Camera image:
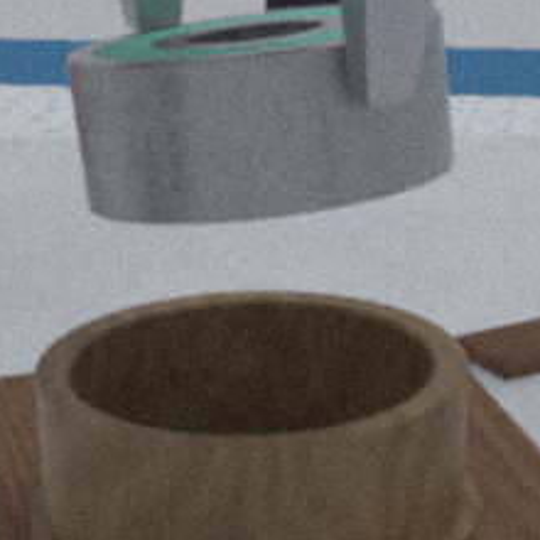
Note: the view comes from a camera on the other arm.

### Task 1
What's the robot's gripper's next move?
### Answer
Swing the held piece's tail end 5° right and 6° toward the camera, pivoting on its lower end. Move the held piece 3.1 mm left and 4.8 mm toward the camera. Then guide it straight in.
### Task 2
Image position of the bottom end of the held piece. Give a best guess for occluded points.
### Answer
(271, 182)
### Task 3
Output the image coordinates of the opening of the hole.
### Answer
(251, 362)
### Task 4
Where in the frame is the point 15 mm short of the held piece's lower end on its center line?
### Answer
(255, 54)
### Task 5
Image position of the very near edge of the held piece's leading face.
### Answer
(271, 218)
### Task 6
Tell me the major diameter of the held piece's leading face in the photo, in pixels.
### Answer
368 px
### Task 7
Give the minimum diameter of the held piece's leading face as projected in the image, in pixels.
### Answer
66 px
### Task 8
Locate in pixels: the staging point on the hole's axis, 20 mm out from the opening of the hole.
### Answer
(246, 203)
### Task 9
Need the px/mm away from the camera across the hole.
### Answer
2.9
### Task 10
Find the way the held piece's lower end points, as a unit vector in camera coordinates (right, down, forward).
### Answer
[0.12, 0.92, 0.38]
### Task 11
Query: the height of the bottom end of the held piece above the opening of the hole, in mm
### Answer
21.1 mm
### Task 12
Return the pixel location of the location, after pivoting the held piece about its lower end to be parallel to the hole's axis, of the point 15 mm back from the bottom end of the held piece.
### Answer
(267, 55)
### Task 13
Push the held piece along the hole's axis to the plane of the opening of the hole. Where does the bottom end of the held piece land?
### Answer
(275, 347)
